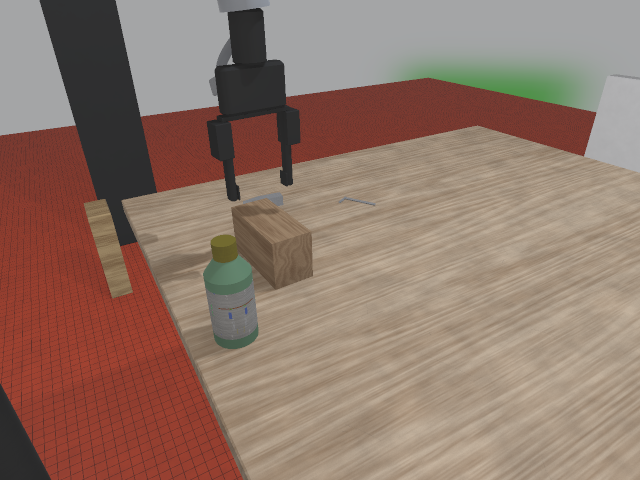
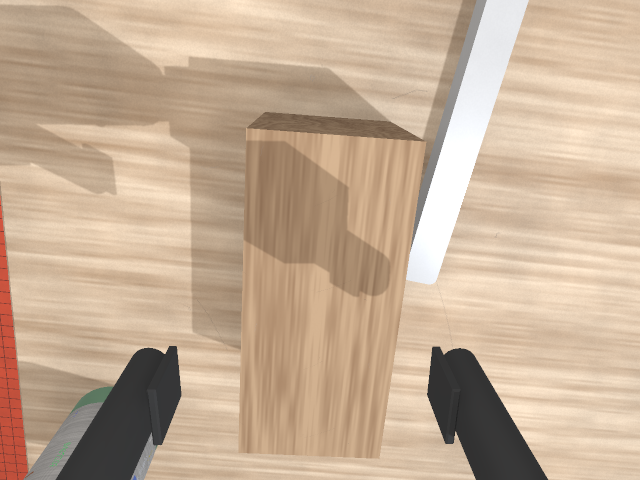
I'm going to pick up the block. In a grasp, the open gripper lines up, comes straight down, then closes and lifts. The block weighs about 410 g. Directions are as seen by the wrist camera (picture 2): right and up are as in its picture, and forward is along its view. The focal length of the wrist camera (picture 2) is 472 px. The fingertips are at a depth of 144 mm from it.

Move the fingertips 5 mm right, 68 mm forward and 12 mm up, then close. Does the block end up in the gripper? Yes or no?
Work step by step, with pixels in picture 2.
Open fingertips: (235, 301) and (404, 301)
Their height above the table: 52 mm
Way in: clear.
The fingers overlap it by 24 mm from their tips.
Width at the pads: 63 mm
Once gripped, the pads press on it head-on.
Weight: about 410 g
Center of mass: (319, 276), 6 mm horizontally from the middle of where it's gripped
The pads can hold that.
Answer: Yes

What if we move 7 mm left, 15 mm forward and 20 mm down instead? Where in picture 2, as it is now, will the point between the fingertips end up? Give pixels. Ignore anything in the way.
(286, 419)

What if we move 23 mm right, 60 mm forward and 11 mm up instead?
(363, 307)

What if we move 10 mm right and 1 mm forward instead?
(337, 369)

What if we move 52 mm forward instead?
(309, 336)
